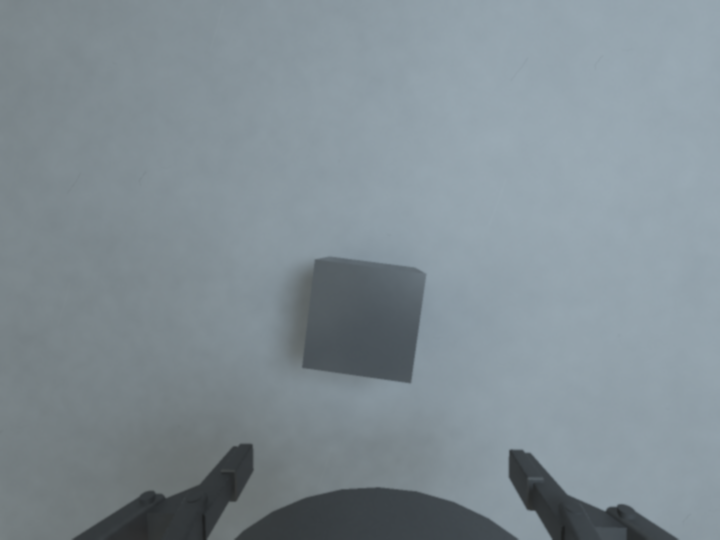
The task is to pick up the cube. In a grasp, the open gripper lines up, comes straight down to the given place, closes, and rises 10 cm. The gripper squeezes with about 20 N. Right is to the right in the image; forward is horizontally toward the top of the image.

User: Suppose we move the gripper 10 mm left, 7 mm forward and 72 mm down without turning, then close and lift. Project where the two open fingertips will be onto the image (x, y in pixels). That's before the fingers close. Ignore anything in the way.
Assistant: (277, 377) and (447, 379)

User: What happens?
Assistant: The fingers miss it, and close on air.

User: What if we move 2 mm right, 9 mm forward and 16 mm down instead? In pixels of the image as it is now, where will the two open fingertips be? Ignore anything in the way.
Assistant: (270, 416) and (500, 421)
